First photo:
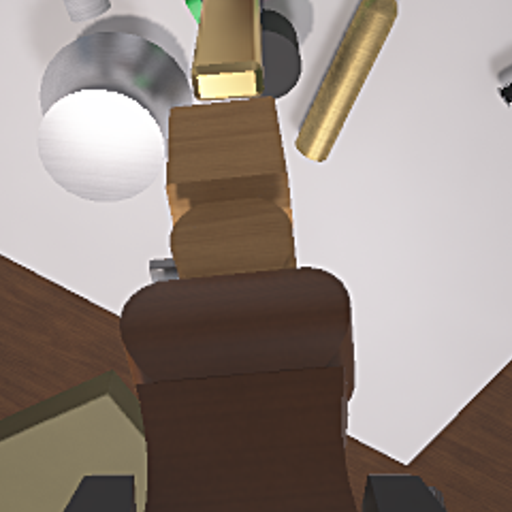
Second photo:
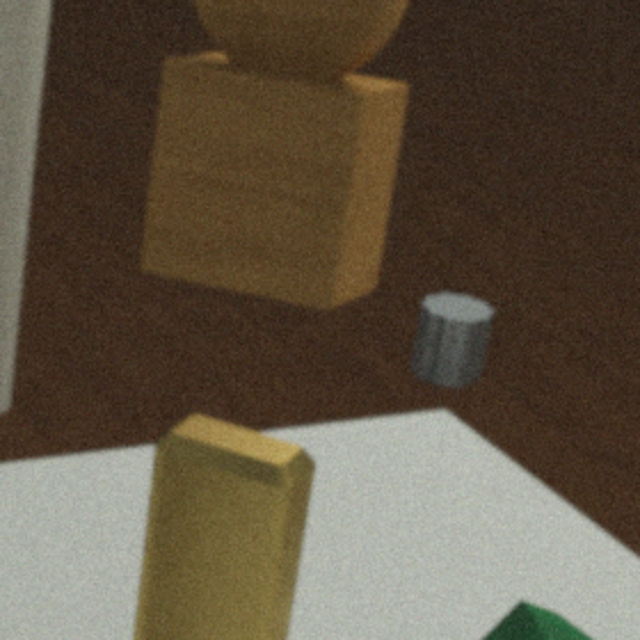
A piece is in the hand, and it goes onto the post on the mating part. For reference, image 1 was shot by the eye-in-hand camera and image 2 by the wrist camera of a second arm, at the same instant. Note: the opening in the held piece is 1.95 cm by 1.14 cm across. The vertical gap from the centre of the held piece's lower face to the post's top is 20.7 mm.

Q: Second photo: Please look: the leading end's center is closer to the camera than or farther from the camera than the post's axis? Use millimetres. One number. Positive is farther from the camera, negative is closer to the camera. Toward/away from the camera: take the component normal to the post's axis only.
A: -0.1
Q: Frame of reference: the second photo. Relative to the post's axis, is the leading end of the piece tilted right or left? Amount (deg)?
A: 0°
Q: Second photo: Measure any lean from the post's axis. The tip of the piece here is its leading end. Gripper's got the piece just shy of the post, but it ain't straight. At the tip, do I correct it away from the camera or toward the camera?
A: Away
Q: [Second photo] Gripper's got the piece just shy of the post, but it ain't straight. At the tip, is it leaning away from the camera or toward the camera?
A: Toward
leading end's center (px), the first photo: [225, 128]
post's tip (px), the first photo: [227, 85]
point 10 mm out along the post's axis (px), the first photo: [226, 105]
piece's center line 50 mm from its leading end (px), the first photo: [238, 332]
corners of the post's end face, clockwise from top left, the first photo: [197, 75], [254, 71], [256, 94], [200, 98]
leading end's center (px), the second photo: [258, 279]
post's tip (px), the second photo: [237, 439]
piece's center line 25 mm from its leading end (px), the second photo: [289, 60]
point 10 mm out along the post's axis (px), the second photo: [248, 364]
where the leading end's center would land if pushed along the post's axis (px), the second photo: [236, 439]
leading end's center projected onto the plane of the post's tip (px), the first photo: [227, 84]
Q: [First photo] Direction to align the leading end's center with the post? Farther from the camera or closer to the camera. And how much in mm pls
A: farther, 0.1 mm
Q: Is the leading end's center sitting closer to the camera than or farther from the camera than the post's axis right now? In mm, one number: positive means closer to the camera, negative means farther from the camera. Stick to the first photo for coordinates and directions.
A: 0.1
